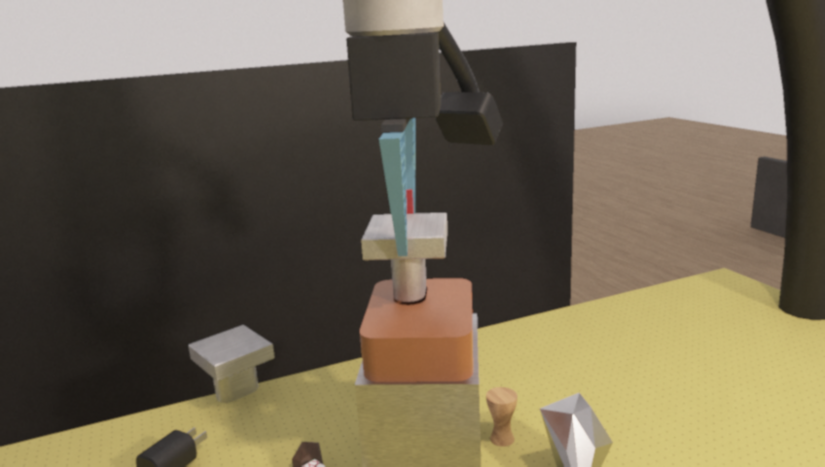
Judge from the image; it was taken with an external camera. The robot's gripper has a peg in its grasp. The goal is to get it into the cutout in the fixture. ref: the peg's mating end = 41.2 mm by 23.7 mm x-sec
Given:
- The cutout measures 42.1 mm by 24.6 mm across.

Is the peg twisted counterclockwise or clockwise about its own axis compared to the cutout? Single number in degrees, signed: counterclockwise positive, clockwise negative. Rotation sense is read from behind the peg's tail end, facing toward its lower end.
0

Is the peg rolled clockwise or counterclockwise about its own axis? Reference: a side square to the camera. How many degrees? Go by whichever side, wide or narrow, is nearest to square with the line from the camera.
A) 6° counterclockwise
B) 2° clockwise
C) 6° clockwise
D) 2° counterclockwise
C
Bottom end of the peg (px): [410, 290]
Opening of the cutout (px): [410, 293]
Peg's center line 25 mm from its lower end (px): [408, 259]
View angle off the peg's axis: 67°
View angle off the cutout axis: 66°
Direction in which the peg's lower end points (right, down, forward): [0.06, 0.95, 0.31]
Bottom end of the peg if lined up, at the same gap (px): [410, 290]
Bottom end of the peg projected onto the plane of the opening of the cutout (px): [410, 293]
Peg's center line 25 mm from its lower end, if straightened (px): [408, 259]
